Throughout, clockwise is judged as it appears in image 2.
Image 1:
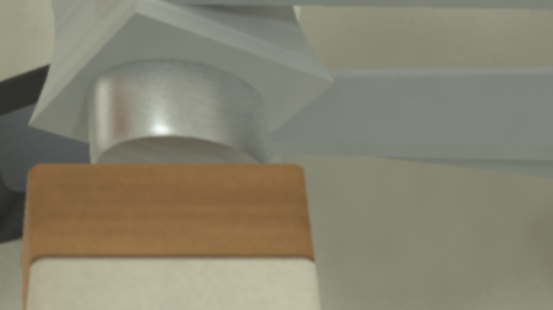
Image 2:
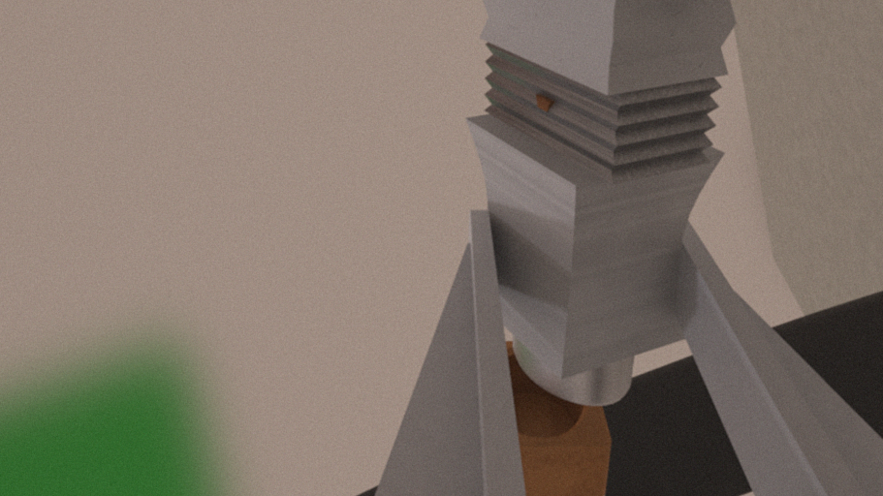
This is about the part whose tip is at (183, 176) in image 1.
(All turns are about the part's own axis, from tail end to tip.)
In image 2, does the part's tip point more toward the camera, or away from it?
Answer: Away
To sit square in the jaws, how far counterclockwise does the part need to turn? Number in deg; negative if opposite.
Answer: -27
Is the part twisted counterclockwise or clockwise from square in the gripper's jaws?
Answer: Counterclockwise
